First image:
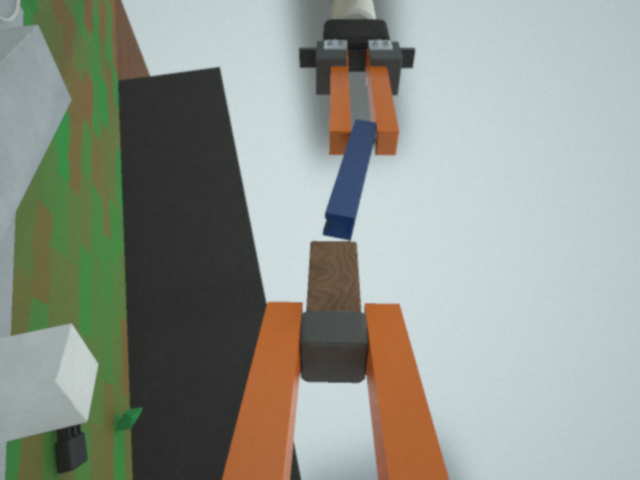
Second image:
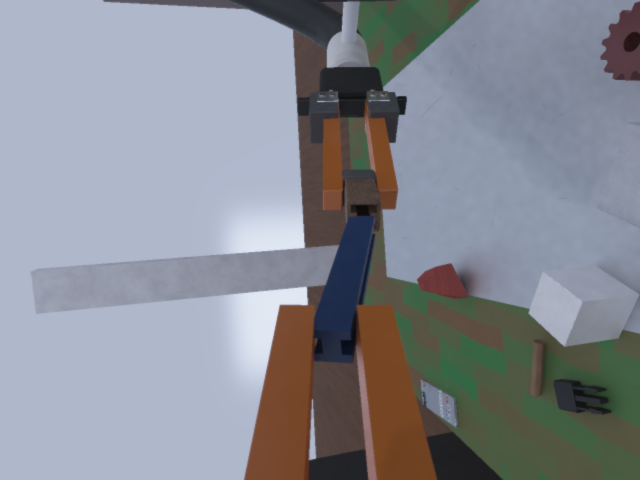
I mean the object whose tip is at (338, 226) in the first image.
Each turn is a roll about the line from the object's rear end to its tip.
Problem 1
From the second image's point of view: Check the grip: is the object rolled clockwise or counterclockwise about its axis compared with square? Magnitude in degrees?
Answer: counterclockwise, 5°
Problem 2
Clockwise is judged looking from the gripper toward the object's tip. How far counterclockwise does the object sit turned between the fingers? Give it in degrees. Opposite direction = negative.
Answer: 5
